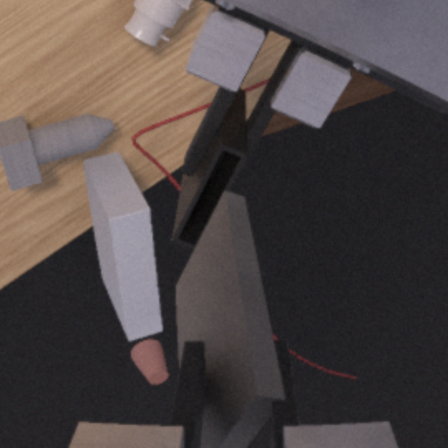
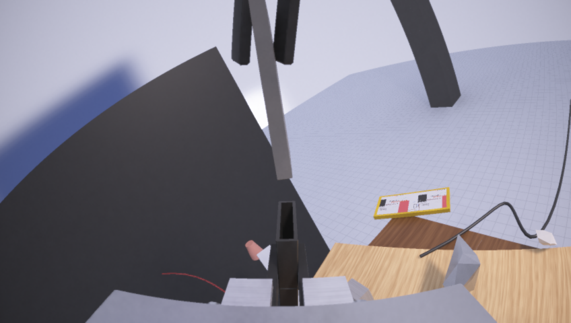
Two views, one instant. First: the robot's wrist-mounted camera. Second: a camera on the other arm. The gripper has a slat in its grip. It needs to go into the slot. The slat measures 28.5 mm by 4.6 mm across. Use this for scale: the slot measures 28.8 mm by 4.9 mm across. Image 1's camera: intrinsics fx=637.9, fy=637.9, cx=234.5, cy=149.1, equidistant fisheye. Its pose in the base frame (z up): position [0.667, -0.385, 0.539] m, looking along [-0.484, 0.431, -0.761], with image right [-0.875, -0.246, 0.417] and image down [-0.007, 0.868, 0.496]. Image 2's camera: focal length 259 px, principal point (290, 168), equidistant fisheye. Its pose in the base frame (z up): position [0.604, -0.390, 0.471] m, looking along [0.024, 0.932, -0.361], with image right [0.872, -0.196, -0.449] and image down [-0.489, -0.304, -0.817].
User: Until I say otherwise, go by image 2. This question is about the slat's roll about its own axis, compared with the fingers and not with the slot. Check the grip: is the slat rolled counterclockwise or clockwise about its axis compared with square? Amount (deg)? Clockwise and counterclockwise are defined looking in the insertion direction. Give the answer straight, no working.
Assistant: 25° clockwise
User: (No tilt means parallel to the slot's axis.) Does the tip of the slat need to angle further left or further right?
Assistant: Further left
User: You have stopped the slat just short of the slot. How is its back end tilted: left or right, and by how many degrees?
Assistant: Left, 7°
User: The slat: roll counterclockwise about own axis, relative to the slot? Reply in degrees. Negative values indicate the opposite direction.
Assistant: 1
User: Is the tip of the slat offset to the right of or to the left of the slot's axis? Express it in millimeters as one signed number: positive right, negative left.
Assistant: -0.1
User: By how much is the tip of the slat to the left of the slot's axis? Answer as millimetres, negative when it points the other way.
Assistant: 0.1
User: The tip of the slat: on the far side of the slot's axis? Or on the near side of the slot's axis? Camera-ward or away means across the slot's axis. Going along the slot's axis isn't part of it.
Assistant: Near side
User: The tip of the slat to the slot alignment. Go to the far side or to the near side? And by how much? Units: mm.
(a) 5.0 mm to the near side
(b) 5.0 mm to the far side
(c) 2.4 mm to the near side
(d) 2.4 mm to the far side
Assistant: d
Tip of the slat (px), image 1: (208, 243)
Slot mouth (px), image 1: (208, 199)
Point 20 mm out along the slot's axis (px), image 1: (204, 245)
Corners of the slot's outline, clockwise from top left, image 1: (222, 149), (241, 157), (194, 245), (177, 239)
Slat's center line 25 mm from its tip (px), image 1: (217, 324)
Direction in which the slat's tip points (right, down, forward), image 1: [-0.10, -0.50, 0.86]
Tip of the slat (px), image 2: (284, 165)
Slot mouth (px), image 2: (286, 218)
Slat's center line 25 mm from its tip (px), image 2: (273, 93)
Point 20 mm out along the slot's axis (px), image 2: (285, 169)
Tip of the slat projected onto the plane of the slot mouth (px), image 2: (286, 221)
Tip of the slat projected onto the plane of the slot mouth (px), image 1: (212, 192)
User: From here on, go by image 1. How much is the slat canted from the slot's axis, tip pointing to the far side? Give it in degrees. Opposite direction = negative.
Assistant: -3
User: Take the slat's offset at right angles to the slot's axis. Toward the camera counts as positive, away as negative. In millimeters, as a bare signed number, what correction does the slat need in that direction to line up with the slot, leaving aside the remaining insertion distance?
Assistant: -2.2
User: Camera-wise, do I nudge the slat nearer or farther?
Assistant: farther
